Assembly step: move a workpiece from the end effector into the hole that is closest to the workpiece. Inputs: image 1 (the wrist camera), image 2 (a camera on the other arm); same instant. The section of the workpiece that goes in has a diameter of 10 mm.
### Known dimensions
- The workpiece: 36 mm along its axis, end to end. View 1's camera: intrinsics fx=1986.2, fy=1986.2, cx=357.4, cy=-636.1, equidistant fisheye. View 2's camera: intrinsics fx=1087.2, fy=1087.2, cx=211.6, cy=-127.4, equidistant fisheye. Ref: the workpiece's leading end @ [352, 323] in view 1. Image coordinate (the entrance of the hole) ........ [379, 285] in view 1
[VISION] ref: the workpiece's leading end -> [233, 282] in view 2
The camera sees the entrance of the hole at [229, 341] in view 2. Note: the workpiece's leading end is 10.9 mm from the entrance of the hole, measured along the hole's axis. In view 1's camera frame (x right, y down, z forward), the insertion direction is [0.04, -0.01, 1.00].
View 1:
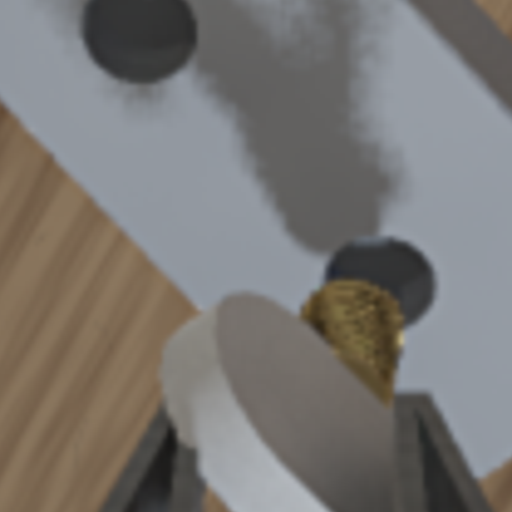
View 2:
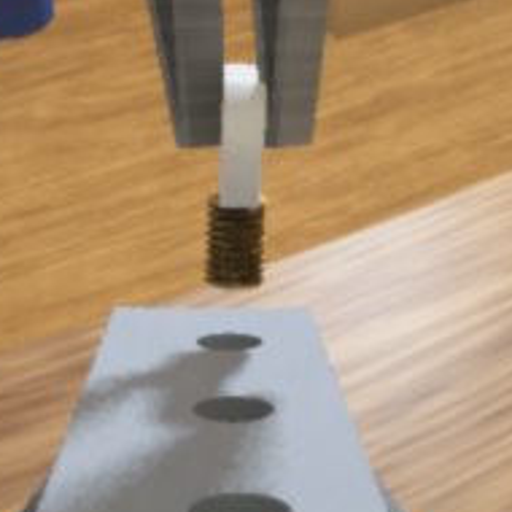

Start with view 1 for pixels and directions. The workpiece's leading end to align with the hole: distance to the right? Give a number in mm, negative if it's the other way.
2.2

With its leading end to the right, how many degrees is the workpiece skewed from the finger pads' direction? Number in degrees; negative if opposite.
7

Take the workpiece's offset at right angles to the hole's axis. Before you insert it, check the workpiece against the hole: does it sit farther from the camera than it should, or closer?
Closer

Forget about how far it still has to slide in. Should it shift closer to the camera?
No

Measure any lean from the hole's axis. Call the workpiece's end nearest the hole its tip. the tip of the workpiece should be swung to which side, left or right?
left
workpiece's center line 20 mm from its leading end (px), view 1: [325, 432]
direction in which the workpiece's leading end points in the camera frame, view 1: [0.10, -0.01, 0.99]
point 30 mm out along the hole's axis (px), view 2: [229, 166]
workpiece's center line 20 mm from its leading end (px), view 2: [239, 163]
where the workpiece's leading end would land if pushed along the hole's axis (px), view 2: [233, 345]
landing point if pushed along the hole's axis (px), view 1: [357, 271]
